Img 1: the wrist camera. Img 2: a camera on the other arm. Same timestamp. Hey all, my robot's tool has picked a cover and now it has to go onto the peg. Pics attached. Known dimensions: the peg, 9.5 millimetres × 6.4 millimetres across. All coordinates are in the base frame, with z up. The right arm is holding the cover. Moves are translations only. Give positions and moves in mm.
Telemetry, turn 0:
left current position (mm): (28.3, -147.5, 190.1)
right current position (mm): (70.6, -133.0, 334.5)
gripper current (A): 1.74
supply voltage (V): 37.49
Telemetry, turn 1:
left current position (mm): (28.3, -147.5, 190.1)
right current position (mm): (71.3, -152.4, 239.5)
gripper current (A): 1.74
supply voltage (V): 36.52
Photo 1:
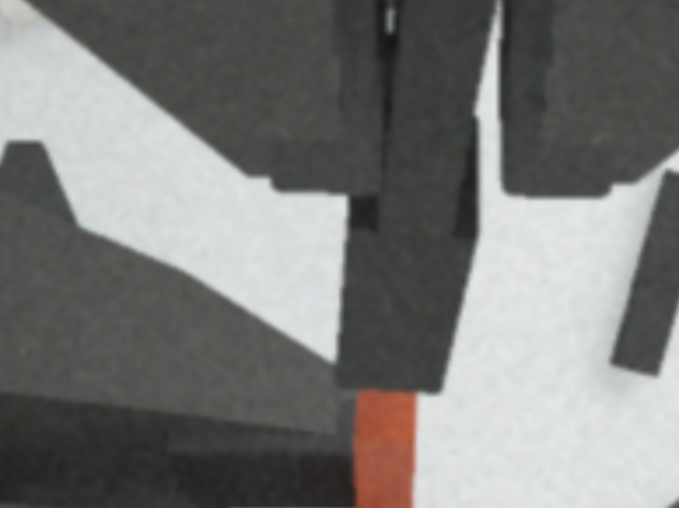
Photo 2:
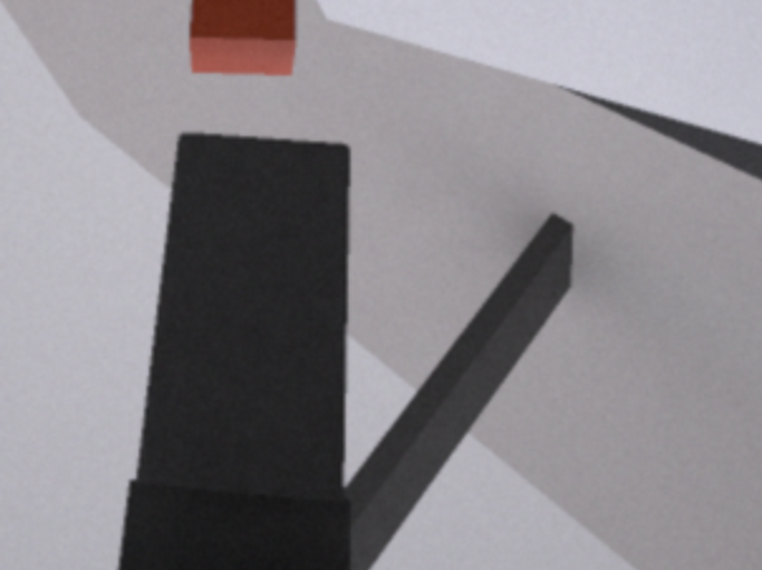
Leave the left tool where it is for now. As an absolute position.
(28.3, -147.5, 190.1)
